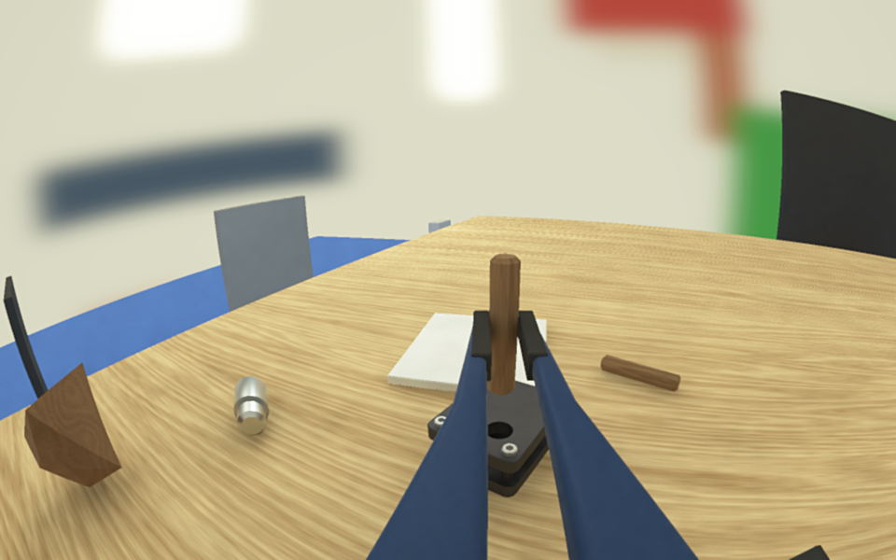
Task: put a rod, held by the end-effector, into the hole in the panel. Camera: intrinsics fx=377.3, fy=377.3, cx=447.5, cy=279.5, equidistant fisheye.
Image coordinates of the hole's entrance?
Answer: (499, 430)
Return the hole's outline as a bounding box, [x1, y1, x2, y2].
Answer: [484, 421, 513, 439]
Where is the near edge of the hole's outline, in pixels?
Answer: (498, 439)
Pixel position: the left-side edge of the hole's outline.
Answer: (484, 429)
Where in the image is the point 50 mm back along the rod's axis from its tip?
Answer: (505, 266)
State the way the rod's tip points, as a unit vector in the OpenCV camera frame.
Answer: [0.02, 0.96, 0.29]
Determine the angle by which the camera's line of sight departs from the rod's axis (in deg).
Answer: 57°
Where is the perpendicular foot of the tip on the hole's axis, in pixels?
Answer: (500, 390)
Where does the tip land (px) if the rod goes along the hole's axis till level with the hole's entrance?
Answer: (499, 430)
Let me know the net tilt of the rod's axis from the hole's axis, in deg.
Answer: 0°
